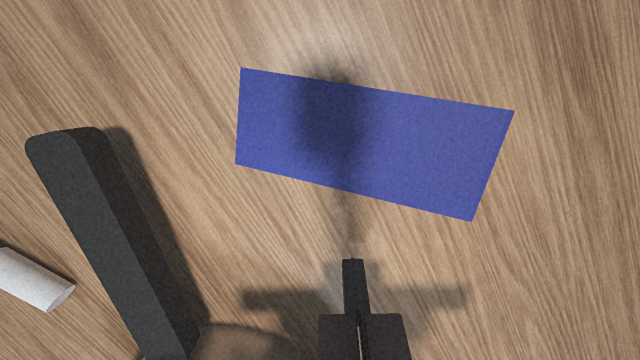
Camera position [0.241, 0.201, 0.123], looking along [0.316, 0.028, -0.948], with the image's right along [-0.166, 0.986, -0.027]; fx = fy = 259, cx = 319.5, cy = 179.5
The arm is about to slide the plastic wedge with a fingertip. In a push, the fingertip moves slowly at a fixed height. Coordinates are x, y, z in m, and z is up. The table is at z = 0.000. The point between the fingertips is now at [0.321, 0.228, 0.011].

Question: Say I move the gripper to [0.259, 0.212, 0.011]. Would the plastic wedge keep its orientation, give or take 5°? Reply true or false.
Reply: false
